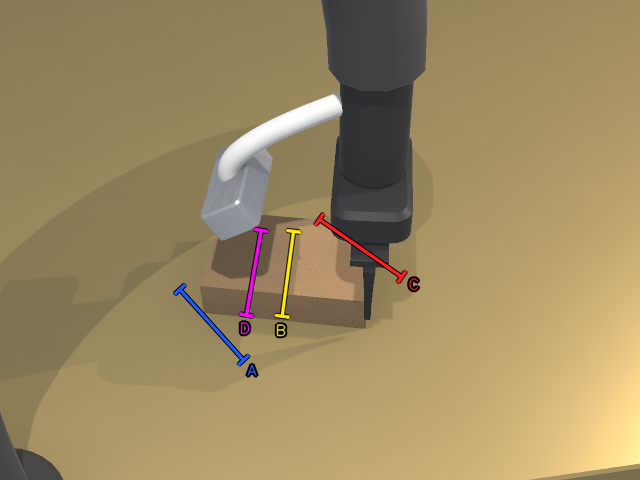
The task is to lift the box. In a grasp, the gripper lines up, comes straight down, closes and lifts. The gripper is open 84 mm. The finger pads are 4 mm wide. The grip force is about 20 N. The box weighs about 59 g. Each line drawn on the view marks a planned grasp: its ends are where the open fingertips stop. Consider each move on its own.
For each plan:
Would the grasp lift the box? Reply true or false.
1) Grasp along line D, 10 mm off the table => true
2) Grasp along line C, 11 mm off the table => false
